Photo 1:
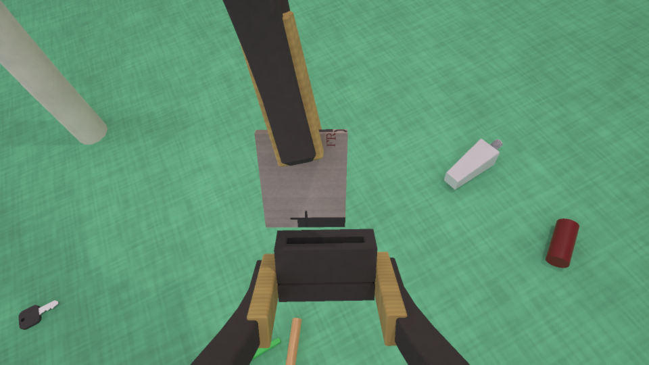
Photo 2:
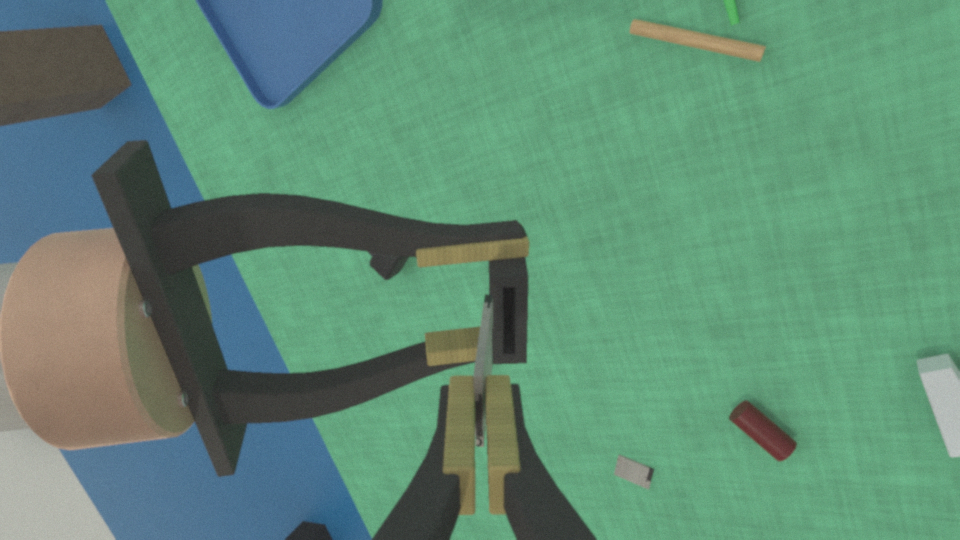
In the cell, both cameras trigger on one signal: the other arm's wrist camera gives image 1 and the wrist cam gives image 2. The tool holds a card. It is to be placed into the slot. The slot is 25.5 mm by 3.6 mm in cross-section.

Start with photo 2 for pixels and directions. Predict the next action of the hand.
Swing the card's tail end 6° right, pivoting on its leading end. Shift the card 6.0 mm right and 6.3 mm to the far side. Then guide it straight in.
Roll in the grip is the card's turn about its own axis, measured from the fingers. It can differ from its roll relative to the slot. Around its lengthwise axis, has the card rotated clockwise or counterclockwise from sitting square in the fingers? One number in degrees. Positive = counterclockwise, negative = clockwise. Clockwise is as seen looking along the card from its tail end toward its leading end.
0
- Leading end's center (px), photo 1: (305, 225)
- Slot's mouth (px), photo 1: (325, 239)
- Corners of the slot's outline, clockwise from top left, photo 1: (287, 236), (363, 235), (364, 241), (286, 243)
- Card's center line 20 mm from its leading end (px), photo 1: (303, 170)
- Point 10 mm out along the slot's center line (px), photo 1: (325, 213)
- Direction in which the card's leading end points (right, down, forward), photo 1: [0.01, 0.83, 0.56]
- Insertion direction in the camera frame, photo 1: [0.01, 0.88, 0.47]
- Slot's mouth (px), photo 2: (509, 323)
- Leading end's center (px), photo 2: (489, 328)
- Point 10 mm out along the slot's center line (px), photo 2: (511, 344)
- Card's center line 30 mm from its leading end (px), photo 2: (479, 407)
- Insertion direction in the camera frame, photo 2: [-0.02, -0.54, 0.84]
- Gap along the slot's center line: 9.9 mm
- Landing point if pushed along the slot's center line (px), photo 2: (488, 307)
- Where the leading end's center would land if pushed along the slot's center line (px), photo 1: (306, 251)
